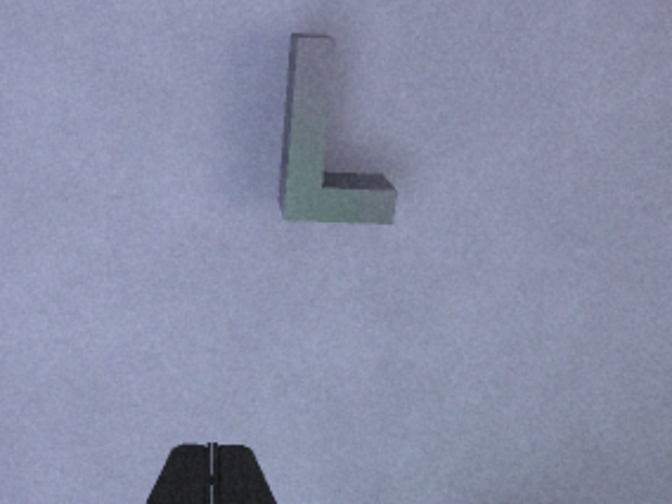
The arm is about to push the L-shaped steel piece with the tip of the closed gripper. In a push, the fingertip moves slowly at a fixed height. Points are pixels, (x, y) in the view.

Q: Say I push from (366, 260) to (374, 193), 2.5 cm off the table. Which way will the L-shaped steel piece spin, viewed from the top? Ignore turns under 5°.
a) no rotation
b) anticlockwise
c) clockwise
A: b
